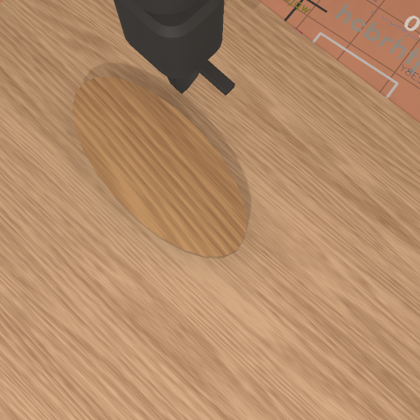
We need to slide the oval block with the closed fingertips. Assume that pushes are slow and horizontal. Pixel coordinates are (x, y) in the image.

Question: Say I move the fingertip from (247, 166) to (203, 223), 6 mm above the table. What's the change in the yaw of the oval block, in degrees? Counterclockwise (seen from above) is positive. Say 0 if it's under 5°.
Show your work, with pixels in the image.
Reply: In the image, it goes mostly down.
The center of mass is at (157, 164).
The push's line passes right of the center of mass.
Pushing down, right of the center of mass, turns it clockwise.
Answer: -25
